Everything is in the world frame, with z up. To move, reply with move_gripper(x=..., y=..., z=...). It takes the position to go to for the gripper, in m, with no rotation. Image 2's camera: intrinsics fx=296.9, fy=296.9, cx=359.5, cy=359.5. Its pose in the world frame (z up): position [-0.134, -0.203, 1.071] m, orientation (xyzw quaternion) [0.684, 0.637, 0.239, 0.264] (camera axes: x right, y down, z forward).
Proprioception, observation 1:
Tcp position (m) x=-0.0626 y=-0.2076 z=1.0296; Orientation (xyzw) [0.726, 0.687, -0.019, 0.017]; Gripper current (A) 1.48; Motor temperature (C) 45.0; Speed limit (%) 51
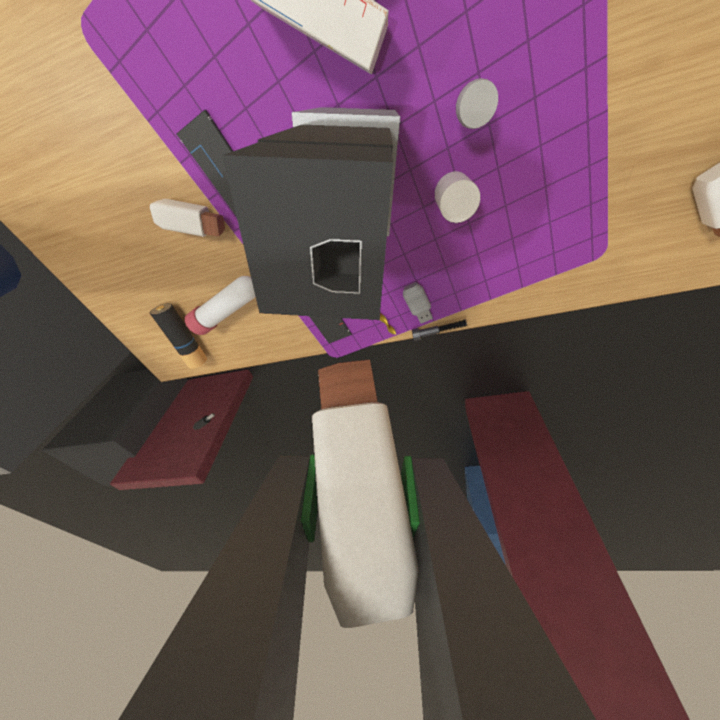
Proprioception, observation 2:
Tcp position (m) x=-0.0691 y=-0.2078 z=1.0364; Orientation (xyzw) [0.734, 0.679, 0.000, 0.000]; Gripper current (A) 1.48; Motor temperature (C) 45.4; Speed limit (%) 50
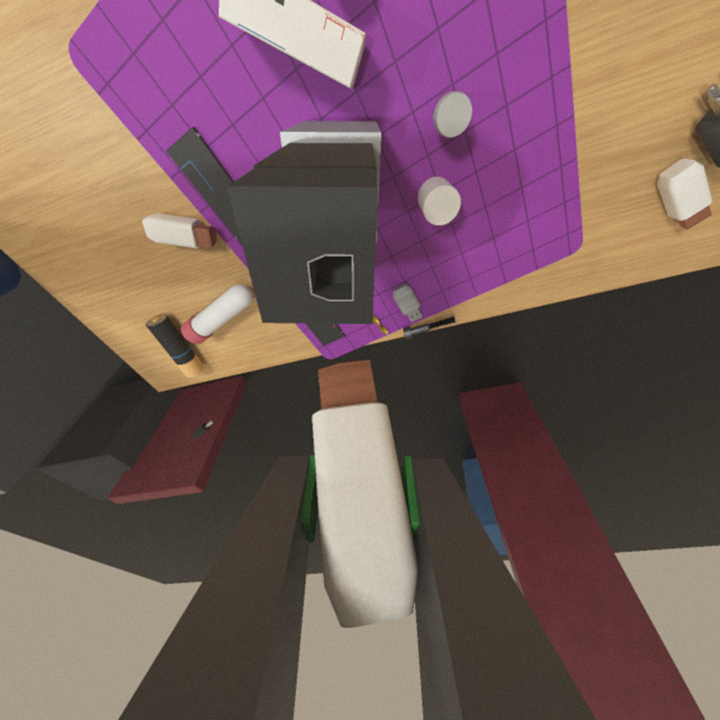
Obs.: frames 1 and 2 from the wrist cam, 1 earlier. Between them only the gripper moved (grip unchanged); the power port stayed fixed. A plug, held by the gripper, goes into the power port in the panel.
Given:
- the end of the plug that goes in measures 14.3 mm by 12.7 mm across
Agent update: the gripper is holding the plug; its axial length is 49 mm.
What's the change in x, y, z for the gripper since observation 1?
x=-0.0065 y=-0.0002 z=0.0068
